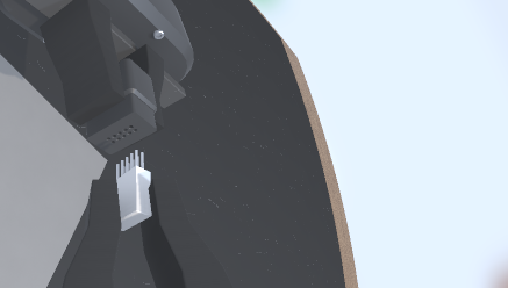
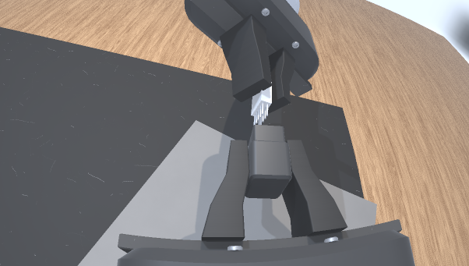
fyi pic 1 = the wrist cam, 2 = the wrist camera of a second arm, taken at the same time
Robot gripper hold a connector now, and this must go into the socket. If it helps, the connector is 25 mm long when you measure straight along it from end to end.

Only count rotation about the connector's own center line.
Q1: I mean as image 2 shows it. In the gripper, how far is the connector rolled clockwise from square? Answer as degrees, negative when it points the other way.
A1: -29
